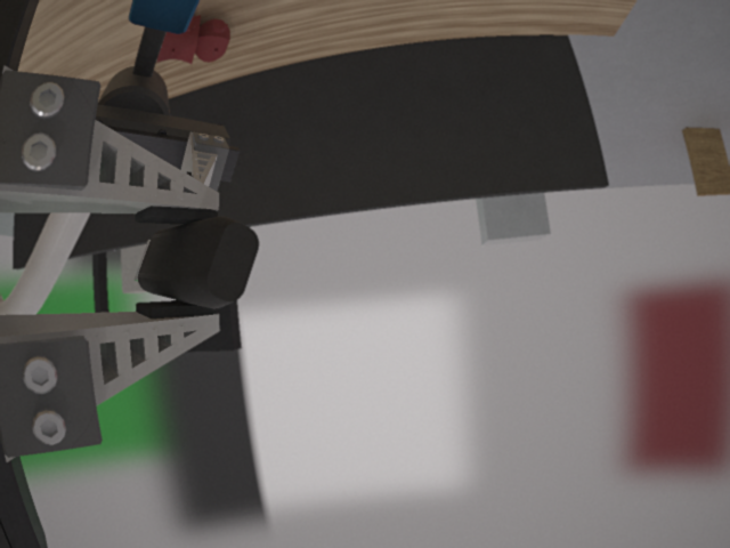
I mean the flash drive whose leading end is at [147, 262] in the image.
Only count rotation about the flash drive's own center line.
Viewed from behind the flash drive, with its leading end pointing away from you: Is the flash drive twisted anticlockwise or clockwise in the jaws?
clockwise

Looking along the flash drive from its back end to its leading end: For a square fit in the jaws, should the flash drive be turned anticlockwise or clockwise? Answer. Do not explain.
anticlockwise
